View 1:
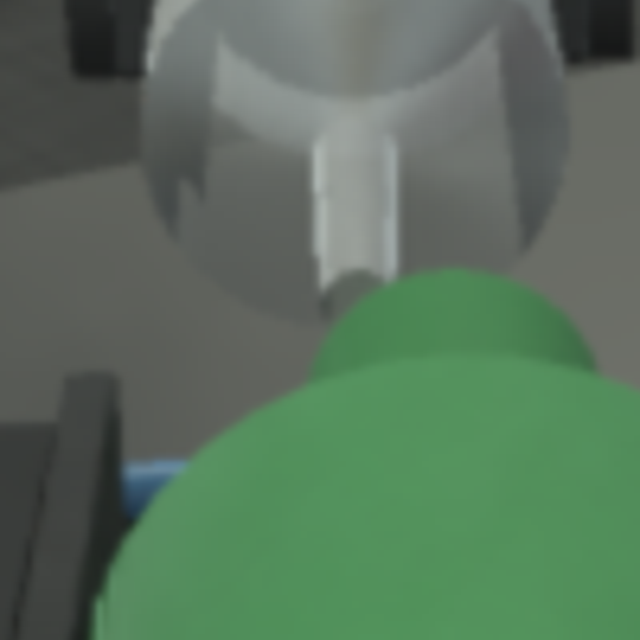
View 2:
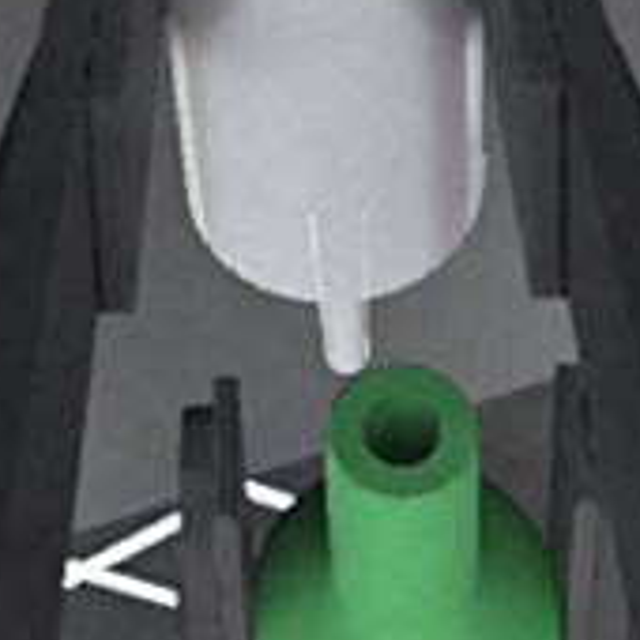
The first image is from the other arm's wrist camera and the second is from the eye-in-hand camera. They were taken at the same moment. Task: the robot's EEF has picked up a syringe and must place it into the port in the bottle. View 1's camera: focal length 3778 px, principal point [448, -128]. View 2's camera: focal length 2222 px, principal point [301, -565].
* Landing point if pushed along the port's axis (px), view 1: [355, 404]
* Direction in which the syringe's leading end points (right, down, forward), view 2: [0.05, 0.84, 0.54]
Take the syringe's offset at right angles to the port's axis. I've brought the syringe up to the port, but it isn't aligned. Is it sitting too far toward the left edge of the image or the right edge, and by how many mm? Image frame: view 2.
The left edge, 3.8 mm
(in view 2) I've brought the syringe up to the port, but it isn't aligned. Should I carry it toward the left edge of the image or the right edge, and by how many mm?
The right edge, 3.8 mm
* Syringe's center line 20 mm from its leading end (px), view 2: [335, 171]
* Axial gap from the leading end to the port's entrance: 9.7 mm
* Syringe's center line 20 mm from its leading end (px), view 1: [354, 132]
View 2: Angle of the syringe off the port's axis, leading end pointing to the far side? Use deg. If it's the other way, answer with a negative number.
0
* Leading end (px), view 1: [357, 303]
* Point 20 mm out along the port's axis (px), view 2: [398, 260]
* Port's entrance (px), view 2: [401, 429]
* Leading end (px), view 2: [347, 353]
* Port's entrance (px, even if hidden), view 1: [454, 403]
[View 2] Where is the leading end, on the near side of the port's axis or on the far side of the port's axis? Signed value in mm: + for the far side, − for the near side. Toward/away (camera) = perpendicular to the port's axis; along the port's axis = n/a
-0.2
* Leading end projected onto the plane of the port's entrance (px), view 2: [350, 433]
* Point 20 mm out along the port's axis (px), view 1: [446, 208]
